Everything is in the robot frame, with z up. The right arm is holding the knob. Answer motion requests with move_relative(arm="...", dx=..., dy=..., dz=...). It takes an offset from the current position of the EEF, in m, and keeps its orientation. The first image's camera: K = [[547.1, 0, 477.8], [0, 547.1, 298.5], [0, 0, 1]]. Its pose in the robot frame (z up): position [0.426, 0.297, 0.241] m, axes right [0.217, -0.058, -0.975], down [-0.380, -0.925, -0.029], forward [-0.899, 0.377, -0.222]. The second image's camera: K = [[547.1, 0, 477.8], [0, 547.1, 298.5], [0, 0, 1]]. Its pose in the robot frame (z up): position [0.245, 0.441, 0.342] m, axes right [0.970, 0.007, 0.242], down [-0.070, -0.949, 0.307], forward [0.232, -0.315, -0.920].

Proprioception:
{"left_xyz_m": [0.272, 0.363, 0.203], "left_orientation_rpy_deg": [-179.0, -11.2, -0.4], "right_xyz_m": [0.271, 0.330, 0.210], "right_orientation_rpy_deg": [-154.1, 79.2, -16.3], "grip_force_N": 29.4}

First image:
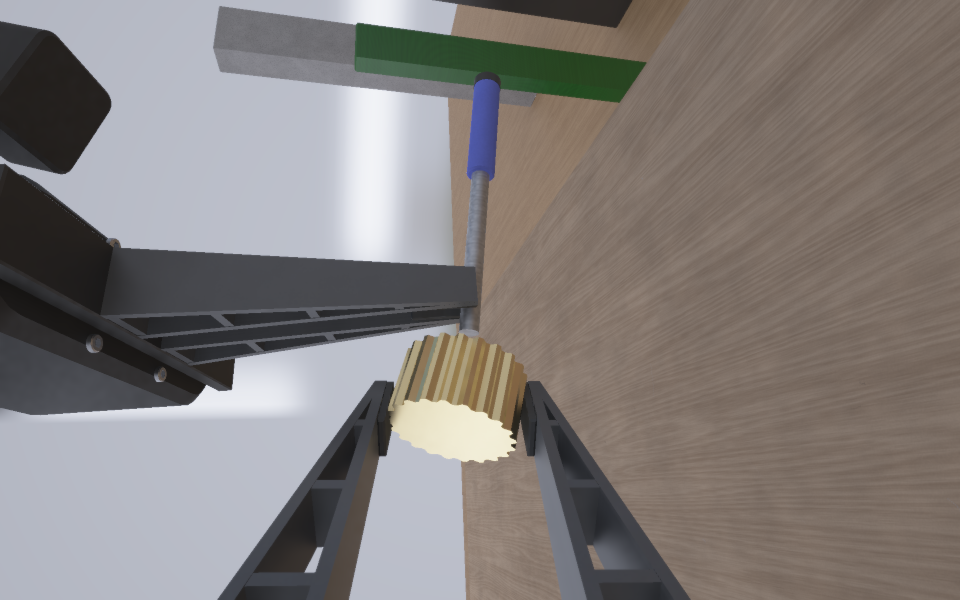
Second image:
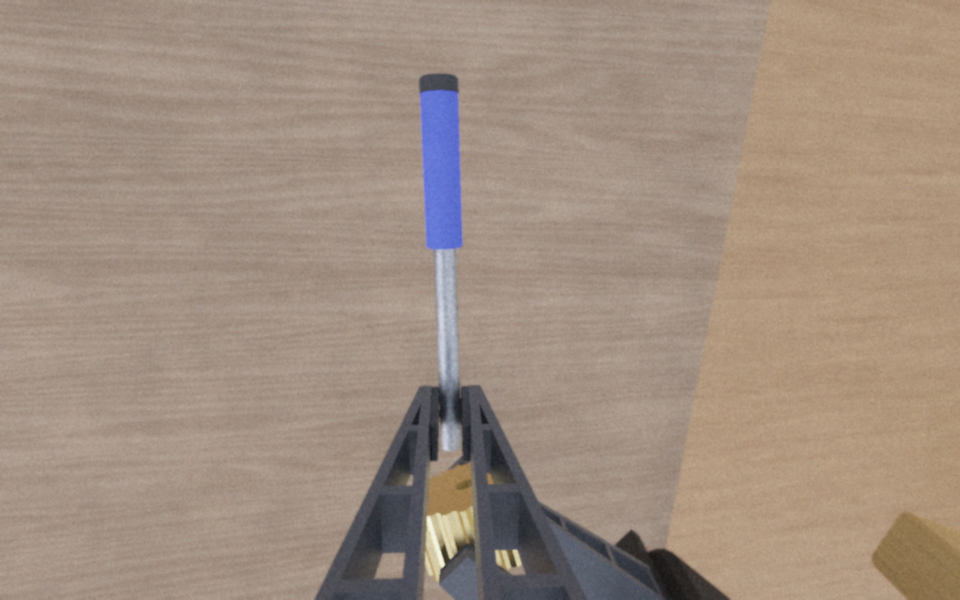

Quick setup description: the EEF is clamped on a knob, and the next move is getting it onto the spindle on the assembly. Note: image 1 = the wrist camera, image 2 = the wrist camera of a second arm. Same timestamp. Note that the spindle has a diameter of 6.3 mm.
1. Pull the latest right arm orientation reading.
[-154.1, 79.2, -16.3]
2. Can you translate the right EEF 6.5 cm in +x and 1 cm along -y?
move_relative(arm="right", dx=0.065, dy=-0.010, dz=0.000)
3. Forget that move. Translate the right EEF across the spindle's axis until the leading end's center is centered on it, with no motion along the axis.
move_relative(arm="right", dx=-0.004, dy=0.000, dz=-0.001)
